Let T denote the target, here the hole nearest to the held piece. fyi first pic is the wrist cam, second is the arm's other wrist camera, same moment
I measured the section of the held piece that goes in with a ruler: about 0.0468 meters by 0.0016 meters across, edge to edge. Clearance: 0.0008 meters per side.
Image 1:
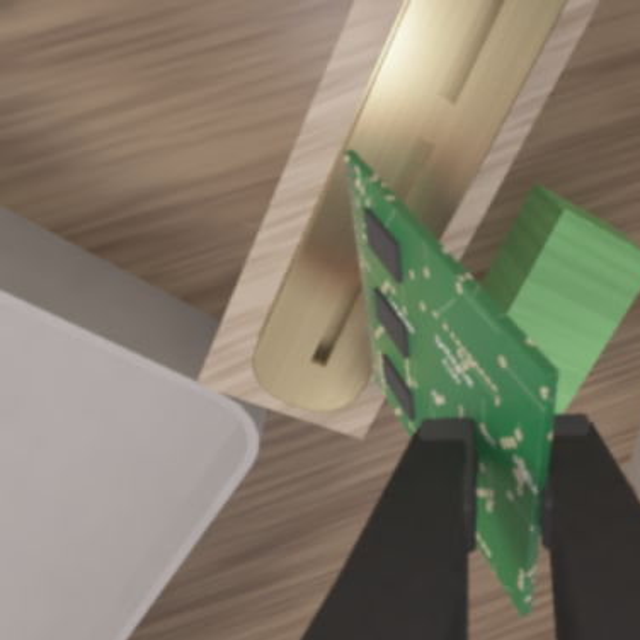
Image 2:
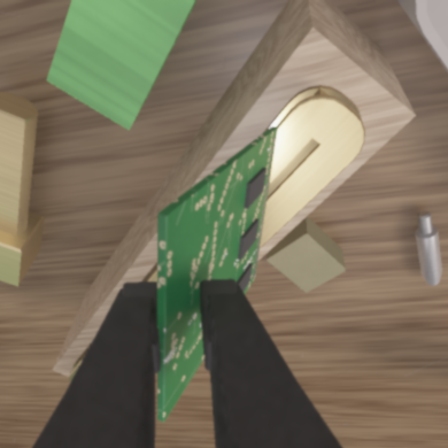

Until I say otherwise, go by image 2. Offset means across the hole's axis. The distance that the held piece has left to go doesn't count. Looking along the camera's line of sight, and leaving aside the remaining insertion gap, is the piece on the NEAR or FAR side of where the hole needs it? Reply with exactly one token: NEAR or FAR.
NEAR

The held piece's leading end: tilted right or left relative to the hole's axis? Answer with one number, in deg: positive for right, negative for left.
16

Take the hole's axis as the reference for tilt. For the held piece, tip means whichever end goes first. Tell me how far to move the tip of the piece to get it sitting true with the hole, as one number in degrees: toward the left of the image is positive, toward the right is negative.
16°

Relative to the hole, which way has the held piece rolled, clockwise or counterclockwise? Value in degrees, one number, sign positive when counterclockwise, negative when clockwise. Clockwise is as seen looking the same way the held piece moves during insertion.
32

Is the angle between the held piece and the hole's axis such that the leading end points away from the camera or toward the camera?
Away

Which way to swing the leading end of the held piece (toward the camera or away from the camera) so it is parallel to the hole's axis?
Toward
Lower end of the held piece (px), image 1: [365, 280]
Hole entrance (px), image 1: [368, 260]
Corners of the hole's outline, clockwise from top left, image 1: [418, 136], [434, 146], [325, 367], [310, 361]
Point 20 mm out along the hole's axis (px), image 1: [372, 299]
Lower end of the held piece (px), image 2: [263, 209]
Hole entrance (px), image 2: [260, 201]
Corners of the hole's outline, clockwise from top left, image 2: [312, 137], [321, 144], [219, 251], [211, 246]
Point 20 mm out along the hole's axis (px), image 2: [257, 244]
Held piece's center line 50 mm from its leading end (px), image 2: [188, 302]
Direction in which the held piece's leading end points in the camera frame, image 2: [0.40, -0.49, 0.78]
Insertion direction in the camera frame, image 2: [0.12, -0.70, 0.70]
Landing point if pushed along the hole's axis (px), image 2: [263, 197]
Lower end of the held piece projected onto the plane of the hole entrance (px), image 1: [364, 268]

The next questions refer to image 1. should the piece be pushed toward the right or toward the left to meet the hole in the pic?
toward the right

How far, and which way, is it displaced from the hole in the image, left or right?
0.8 mm left
